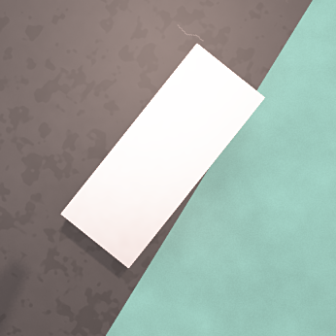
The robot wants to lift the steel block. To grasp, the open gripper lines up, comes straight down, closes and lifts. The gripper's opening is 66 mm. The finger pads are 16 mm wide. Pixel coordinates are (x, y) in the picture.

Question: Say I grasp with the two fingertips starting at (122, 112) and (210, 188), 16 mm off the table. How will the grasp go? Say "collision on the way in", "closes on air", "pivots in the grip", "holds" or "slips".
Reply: holds
